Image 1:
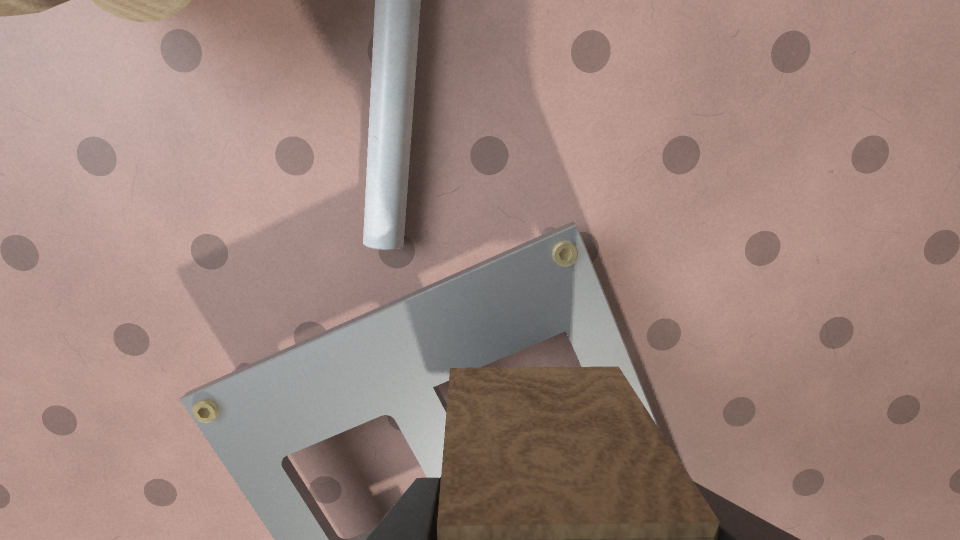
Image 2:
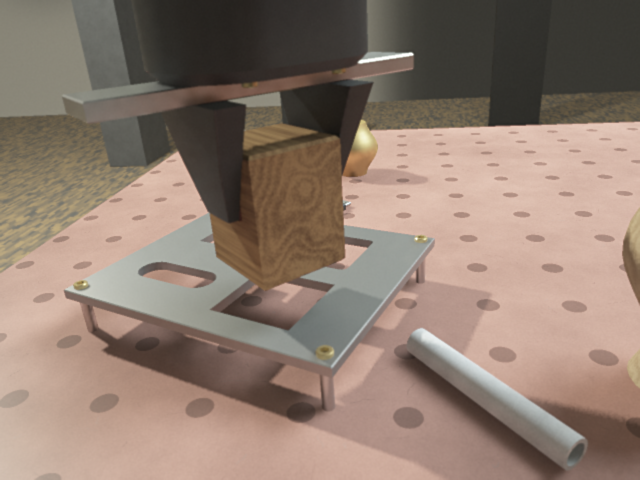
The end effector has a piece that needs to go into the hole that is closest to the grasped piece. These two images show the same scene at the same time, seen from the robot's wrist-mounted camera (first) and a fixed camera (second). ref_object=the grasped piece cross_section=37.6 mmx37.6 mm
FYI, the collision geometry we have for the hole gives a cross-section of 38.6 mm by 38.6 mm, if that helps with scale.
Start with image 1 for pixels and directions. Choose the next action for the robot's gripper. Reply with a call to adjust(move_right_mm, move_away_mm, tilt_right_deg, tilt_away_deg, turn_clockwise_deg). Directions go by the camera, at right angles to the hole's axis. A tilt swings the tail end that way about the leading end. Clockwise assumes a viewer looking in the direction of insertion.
adjust(-0.1, 6.4, 0, 0, -24)
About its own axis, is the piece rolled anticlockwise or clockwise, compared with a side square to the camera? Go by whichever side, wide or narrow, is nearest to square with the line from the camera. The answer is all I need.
clockwise
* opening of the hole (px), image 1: [526, 418]
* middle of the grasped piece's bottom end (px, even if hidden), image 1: [531, 438]
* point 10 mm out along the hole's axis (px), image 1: [531, 439]
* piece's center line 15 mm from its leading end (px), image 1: [540, 480]
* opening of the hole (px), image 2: [273, 296]
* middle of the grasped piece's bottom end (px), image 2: [280, 260]
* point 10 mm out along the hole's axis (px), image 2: [271, 276]
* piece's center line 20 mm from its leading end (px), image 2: [275, 213]
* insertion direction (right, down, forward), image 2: [0.06, 0.91, 0.41]
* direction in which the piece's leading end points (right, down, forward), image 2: [0.06, 0.91, 0.41]
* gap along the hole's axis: 19.3 mm
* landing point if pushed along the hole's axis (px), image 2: [284, 301]
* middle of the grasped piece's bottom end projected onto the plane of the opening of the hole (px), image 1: [523, 397]
